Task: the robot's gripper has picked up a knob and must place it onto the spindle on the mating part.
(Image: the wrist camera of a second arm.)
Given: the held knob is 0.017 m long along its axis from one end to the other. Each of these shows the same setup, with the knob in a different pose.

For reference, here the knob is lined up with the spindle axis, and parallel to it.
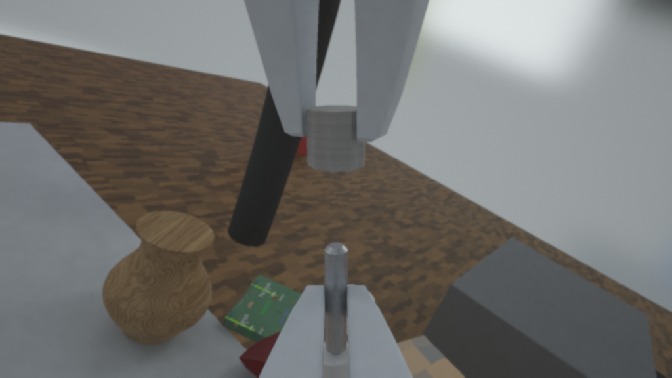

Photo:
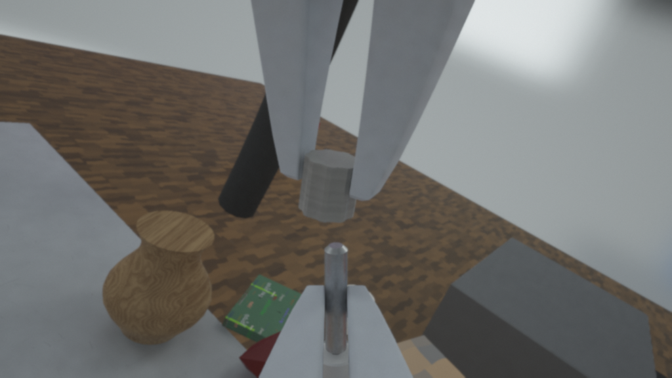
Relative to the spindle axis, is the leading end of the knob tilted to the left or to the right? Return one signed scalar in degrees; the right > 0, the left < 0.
-8
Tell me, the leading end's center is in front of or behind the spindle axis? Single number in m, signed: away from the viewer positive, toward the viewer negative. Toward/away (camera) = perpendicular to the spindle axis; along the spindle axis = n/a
-0.002
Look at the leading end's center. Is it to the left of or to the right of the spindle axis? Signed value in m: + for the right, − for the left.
-0.003
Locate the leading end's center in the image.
(326, 210)
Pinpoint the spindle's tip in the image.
(336, 245)
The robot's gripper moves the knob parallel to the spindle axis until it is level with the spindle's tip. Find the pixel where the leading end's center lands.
(326, 248)
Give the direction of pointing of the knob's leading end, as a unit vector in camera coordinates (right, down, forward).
[-0.14, 0.92, 0.36]

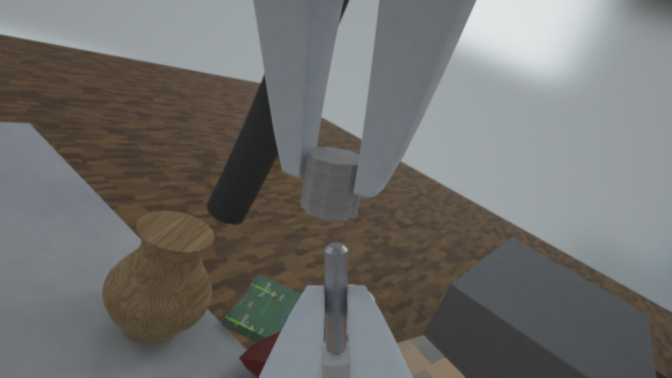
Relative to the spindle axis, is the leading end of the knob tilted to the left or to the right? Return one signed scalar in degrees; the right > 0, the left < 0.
-8
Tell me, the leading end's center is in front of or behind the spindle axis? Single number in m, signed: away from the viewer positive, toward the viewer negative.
-0.004
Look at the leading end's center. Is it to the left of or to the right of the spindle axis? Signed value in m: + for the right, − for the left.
-0.002
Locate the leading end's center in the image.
(328, 209)
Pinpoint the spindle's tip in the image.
(336, 245)
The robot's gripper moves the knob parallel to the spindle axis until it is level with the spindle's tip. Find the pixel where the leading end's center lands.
(328, 251)
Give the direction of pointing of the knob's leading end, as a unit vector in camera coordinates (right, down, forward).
[-0.14, 0.93, 0.35]

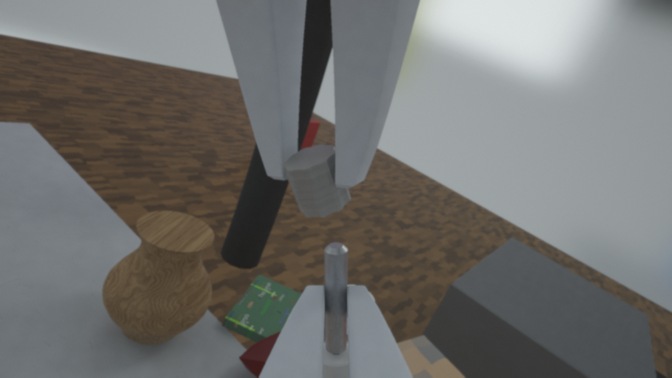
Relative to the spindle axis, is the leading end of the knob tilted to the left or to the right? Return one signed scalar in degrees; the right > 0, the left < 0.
17
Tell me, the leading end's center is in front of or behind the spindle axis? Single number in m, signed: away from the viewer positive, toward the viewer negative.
0.005
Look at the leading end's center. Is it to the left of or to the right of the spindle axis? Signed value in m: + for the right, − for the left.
-0.003
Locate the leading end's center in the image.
(325, 203)
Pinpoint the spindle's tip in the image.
(336, 245)
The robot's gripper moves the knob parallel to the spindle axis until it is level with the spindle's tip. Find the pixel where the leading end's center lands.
(326, 239)
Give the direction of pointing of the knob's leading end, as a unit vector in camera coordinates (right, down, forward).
[0.29, 0.85, 0.45]

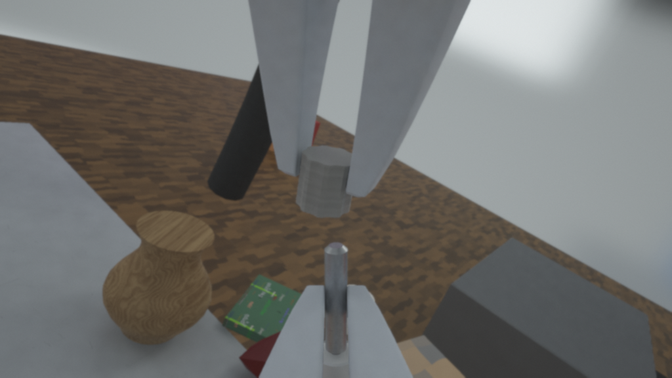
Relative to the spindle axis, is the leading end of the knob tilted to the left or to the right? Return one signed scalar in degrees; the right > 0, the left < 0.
-9
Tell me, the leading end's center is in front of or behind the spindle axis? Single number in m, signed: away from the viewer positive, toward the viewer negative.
0.002
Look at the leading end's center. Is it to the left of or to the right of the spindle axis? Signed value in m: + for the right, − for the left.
-0.004
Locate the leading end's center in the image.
(322, 205)
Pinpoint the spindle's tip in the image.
(336, 245)
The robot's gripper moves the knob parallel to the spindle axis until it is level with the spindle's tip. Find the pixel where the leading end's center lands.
(323, 242)
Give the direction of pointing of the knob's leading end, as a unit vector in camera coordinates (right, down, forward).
[-0.15, 0.90, 0.41]
